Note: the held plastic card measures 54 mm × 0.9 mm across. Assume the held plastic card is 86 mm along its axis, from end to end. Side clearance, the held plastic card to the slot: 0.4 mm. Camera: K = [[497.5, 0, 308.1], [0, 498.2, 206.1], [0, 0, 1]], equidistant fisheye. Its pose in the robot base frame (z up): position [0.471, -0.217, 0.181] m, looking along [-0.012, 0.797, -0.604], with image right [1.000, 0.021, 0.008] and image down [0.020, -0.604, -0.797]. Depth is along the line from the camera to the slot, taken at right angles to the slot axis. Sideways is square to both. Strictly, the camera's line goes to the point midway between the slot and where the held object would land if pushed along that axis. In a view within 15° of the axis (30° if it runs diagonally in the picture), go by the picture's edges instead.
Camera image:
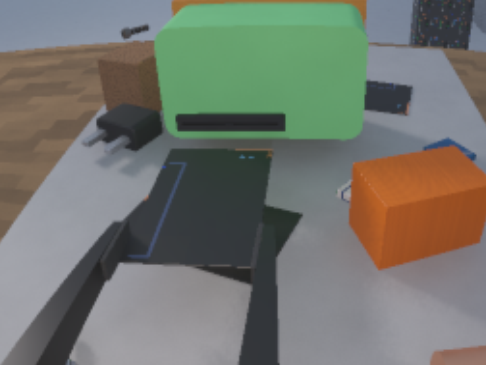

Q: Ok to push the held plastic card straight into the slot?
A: Yes. It's lined up and straight, so guide it straight in.
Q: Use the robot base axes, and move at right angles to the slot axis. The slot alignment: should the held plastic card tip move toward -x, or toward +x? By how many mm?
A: 0.0 mm
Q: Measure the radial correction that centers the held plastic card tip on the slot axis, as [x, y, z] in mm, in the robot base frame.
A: [0.0, 0.0, 0.1]
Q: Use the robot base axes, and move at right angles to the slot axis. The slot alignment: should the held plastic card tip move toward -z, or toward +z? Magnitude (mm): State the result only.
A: 0.1 mm +z
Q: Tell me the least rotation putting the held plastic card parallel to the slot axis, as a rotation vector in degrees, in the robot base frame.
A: [0, 0, 0]
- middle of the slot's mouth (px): (229, 124)
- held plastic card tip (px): (221, 149)
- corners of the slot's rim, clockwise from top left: (183, 123), (276, 122), (276, 125), (183, 125)
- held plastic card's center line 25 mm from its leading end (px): (212, 176)
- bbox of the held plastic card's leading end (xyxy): [173, 148, 270, 150]
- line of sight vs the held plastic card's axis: 32°
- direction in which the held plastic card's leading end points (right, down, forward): [0.02, -0.60, 0.80]
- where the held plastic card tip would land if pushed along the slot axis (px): (229, 124)
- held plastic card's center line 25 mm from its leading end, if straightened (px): (212, 176)
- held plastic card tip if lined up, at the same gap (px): (220, 149)
